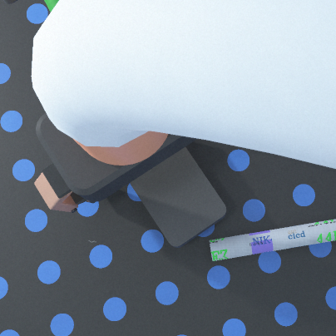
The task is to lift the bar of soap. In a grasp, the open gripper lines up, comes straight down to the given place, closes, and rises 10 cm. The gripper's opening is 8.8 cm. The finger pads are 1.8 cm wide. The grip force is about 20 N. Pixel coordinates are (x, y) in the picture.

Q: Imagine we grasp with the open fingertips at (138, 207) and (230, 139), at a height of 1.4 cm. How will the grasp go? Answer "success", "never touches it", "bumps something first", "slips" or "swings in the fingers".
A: success
